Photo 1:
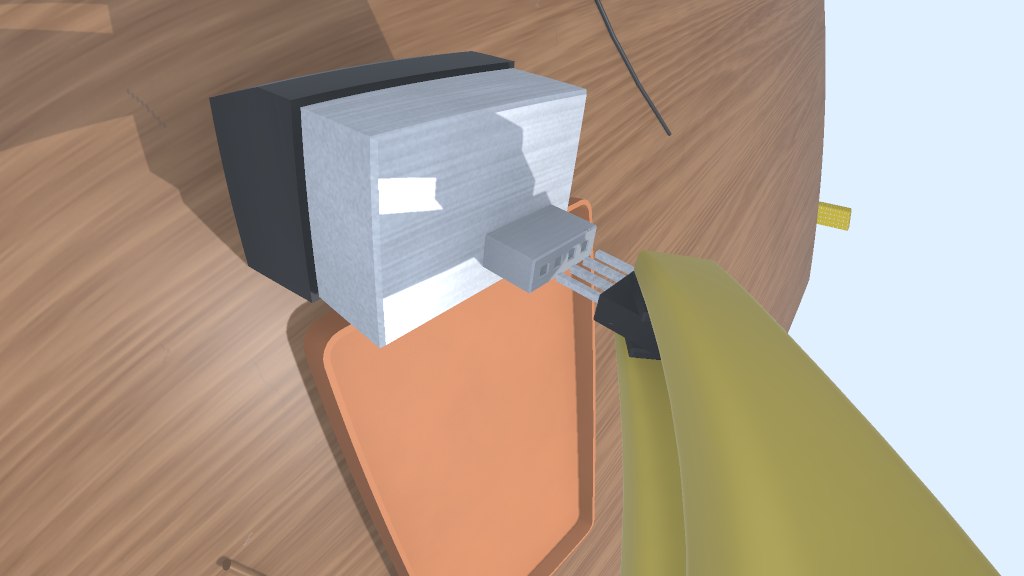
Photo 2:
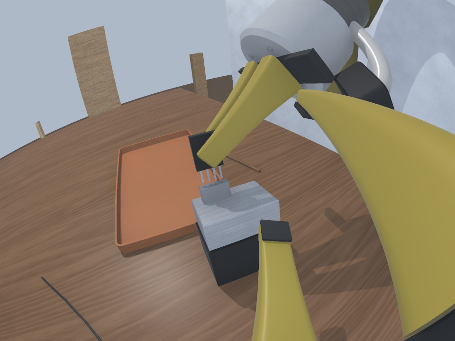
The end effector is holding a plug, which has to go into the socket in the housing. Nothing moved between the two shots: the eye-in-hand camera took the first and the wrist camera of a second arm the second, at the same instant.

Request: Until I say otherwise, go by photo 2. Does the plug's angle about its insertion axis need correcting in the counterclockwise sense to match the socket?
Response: Yes.

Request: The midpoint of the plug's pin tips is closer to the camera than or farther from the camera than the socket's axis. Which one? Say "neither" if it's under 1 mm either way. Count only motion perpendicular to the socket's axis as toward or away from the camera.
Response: neither

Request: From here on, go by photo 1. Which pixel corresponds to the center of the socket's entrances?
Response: (565, 258)

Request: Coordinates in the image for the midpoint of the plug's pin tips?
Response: (578, 264)

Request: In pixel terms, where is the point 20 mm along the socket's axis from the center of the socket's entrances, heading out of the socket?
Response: (644, 299)

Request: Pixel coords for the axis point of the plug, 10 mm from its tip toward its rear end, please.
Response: (617, 284)

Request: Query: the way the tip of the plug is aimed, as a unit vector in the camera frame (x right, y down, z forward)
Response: [-0.76, -0.44, 0.48]

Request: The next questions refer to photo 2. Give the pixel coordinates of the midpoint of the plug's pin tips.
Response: (212, 180)

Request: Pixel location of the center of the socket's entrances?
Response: (213, 184)

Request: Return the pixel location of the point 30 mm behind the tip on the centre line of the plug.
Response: (204, 144)

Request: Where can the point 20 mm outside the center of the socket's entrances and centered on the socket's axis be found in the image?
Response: (208, 160)

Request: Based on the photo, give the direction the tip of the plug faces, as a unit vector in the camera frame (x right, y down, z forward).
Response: [0.17, 0.91, 0.38]

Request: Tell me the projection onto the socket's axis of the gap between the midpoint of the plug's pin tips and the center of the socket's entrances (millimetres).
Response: 3.4 mm

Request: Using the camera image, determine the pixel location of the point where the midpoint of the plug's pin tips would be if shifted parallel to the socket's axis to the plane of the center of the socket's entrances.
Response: (213, 184)

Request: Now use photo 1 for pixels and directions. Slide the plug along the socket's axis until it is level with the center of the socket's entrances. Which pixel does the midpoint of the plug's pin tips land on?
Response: (566, 257)

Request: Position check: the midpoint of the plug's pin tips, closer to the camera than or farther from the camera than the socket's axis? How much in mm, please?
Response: Farther, 0.1 mm
